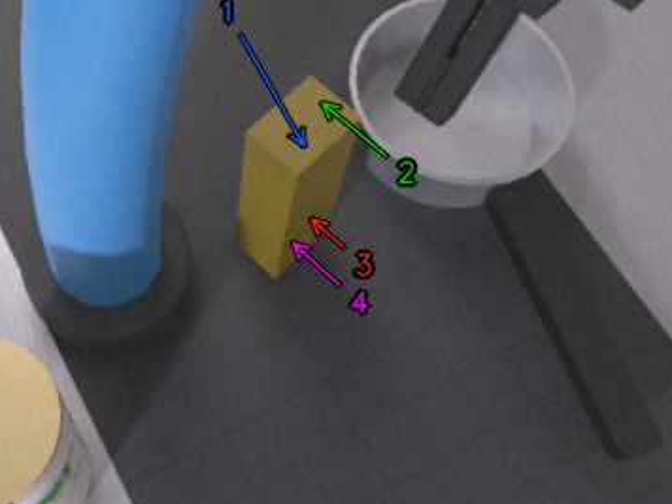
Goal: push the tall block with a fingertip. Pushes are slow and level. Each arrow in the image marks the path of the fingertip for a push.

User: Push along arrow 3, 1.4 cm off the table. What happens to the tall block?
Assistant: It slides, and turns counterclockwise by about 35° (seen from above).
